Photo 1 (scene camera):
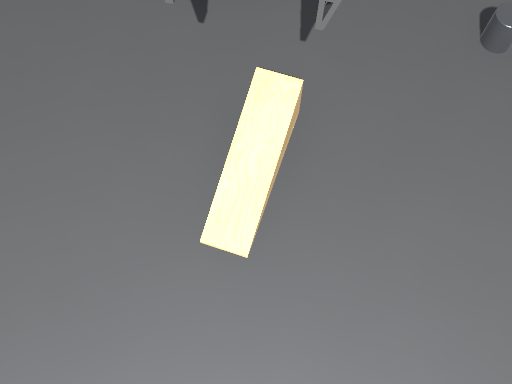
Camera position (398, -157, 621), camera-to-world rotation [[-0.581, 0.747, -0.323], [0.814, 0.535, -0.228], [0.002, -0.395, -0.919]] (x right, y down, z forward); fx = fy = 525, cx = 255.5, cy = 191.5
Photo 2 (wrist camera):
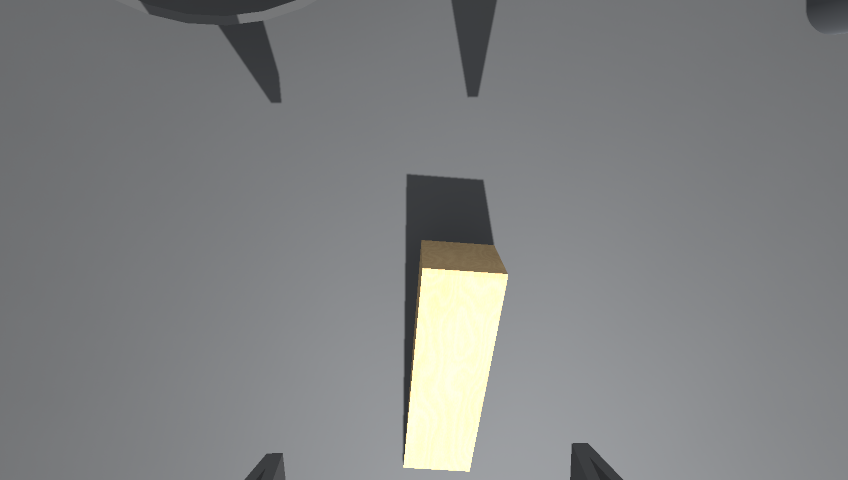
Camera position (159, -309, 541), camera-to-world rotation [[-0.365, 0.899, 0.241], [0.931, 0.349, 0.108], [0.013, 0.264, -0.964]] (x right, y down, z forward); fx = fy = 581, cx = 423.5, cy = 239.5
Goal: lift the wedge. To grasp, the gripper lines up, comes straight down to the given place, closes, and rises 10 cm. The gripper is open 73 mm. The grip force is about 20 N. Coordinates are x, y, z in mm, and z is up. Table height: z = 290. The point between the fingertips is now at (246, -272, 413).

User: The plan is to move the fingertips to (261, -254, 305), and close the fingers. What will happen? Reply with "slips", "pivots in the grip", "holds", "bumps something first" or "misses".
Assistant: holds

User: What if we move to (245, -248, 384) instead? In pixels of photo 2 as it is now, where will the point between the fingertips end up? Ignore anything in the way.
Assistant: (499, 428)

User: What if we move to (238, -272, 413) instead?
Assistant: (439, 440)

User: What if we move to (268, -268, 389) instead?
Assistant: (411, 478)
